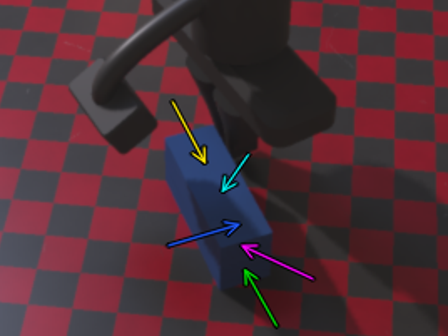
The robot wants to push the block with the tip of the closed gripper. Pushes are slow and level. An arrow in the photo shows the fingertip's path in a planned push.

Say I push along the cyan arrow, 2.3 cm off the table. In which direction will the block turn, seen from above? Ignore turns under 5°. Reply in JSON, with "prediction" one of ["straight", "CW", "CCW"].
{"prediction": "CCW"}
